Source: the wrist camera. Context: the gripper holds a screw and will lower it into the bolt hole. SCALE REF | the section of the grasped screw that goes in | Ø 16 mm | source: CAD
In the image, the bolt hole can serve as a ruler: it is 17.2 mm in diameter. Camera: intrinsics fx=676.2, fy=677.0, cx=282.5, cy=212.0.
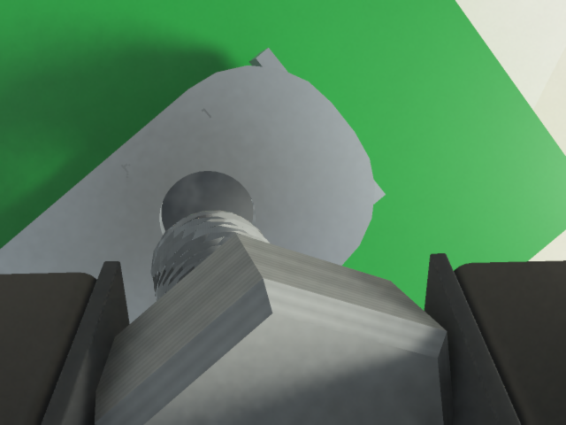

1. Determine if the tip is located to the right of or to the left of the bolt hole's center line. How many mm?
0.0 mm
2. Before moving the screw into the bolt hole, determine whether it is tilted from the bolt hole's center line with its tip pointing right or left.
left
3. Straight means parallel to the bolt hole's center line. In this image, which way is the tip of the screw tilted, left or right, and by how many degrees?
Left, 7 degrees
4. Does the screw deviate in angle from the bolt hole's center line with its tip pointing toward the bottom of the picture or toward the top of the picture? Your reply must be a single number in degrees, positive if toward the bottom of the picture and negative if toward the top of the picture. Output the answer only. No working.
-4
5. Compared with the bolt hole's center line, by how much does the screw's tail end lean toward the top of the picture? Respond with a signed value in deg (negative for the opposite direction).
-4
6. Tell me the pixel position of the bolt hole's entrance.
[208, 218]
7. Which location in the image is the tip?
[211, 265]
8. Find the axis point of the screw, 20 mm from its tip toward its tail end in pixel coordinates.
[237, 328]
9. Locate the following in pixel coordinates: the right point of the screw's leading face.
[265, 262]
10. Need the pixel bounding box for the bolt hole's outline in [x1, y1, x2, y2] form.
[159, 170, 255, 264]
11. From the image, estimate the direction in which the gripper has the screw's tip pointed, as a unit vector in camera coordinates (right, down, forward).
[-0.23, -0.25, 0.94]
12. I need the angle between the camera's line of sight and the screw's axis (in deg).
21
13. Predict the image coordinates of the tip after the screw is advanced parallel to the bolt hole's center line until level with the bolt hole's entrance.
[208, 218]
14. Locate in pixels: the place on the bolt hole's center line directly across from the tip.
[211, 265]
